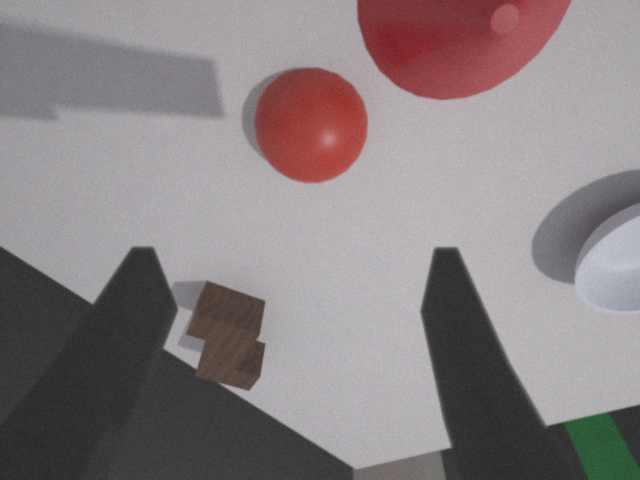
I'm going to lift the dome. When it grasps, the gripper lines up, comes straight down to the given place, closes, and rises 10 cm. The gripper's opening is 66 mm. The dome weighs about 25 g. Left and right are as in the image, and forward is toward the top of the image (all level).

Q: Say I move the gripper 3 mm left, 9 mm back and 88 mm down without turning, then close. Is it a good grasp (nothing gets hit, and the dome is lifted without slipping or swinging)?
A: No.

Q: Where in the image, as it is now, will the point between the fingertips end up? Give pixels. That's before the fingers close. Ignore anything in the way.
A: (304, 149)

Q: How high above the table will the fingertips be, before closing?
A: 23 mm

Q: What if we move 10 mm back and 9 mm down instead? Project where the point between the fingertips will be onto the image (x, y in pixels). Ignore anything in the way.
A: (299, 282)

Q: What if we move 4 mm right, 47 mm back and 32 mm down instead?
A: (315, 305)

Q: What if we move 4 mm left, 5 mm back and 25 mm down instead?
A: (287, 234)

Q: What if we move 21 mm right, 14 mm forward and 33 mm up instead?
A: (404, 369)
